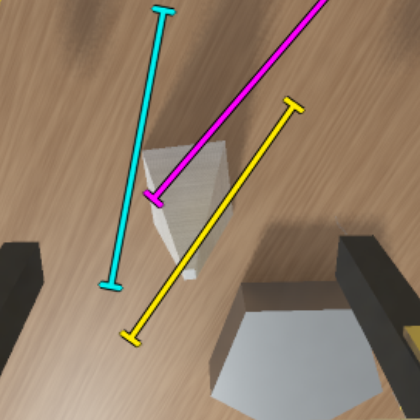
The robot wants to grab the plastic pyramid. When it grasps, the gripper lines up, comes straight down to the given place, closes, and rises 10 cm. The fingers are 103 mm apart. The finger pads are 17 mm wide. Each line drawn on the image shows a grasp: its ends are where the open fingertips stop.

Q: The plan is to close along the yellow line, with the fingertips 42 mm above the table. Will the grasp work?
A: Yes.
